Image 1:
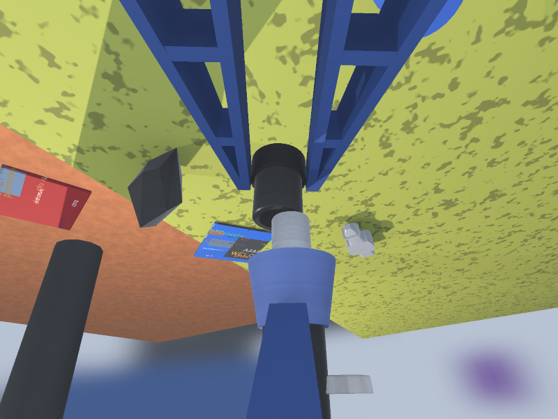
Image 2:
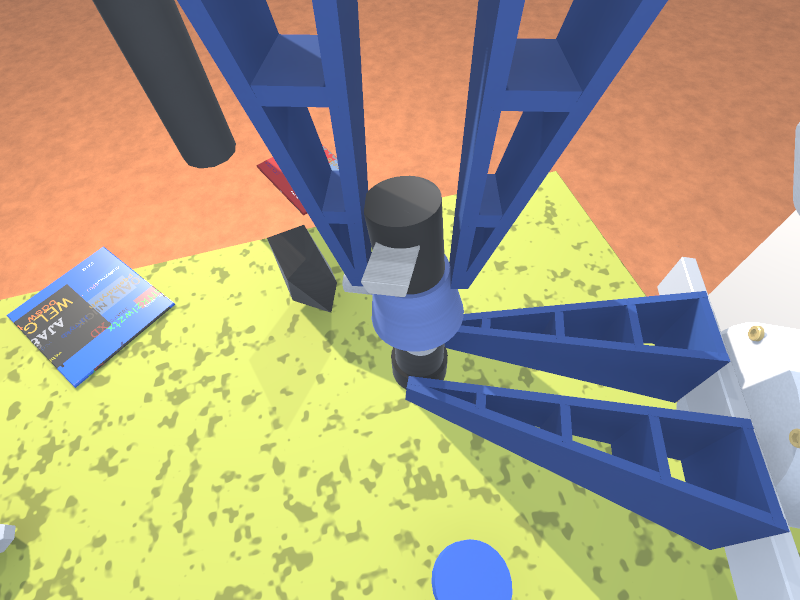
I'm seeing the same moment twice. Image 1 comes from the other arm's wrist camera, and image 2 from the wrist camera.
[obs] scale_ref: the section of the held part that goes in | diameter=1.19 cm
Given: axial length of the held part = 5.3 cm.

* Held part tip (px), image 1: (290, 219)
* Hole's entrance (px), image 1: (277, 219)
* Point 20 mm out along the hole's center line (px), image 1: (276, 279)
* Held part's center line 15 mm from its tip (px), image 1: (291, 265)
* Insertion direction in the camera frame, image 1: [0.01, -0.85, 0.52]
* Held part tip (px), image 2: (421, 340)
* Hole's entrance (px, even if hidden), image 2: (419, 329)
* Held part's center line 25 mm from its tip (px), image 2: (413, 287)
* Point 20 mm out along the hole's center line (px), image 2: (419, 288)
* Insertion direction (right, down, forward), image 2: [0.03, 0.61, 0.79]
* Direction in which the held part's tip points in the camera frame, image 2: [0.11, 0.61, 0.79]
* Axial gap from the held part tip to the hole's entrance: 0.6 mm
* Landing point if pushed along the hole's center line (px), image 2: (421, 341)
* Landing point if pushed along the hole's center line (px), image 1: (290, 217)

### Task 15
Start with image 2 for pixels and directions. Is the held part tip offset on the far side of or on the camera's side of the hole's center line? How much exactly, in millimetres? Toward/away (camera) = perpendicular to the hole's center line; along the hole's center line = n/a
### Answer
4.2 mm to the camera's side

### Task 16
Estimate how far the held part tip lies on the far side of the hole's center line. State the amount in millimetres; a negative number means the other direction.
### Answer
-4.2

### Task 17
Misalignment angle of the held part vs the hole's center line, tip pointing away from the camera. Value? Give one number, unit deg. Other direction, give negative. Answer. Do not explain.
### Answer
0.5

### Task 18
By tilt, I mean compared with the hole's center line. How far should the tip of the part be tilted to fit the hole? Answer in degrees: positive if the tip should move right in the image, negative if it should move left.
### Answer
-4.5°

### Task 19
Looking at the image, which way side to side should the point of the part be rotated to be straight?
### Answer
Left

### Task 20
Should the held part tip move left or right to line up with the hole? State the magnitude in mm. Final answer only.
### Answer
0.6 mm left

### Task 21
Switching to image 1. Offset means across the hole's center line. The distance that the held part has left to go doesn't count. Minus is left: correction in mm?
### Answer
-4.1 mm

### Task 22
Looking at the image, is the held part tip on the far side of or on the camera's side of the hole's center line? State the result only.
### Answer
Camera's side

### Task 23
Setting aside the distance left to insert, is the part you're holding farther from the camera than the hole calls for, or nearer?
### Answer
Nearer

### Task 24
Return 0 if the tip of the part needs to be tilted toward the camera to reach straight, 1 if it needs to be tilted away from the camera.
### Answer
1

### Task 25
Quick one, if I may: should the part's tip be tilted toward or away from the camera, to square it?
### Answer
Away
